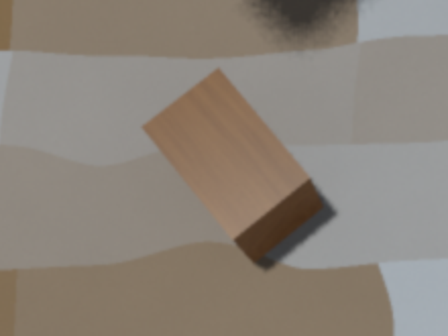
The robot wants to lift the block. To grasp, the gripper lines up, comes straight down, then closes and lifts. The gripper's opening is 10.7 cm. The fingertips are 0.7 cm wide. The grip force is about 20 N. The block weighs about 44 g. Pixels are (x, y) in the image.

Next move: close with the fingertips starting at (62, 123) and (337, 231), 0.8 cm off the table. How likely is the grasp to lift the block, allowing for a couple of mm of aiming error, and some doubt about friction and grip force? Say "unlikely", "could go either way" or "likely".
could go either way
